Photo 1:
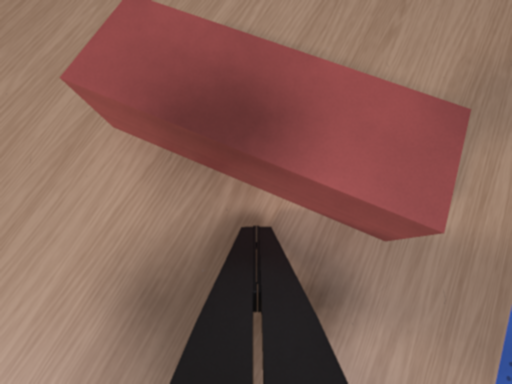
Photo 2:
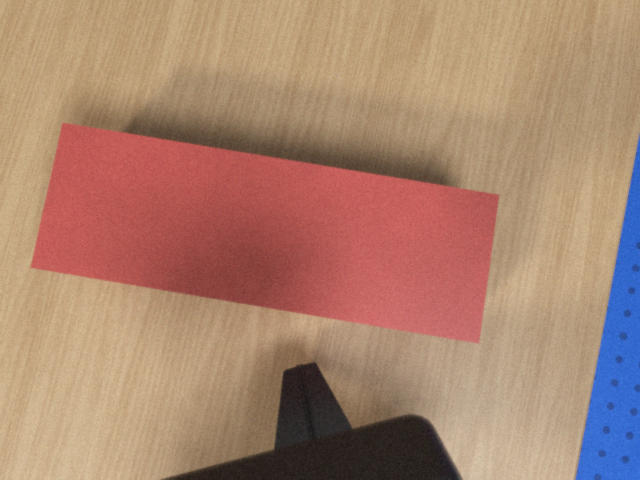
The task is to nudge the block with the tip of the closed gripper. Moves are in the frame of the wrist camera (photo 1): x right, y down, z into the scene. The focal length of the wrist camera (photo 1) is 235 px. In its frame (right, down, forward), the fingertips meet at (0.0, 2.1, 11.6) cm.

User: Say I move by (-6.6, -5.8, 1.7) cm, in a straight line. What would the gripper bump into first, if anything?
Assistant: The block
